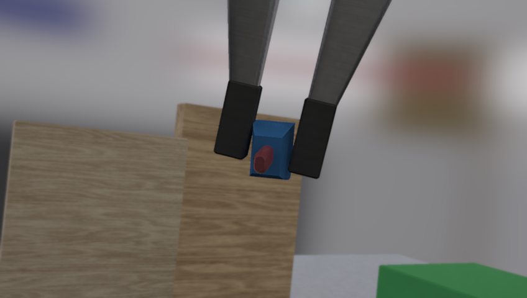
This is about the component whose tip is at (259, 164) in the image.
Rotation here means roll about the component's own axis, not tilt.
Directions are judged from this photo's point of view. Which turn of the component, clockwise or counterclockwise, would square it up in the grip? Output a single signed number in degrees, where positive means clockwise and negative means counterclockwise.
9
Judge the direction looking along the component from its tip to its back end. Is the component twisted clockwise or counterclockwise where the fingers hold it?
counterclockwise
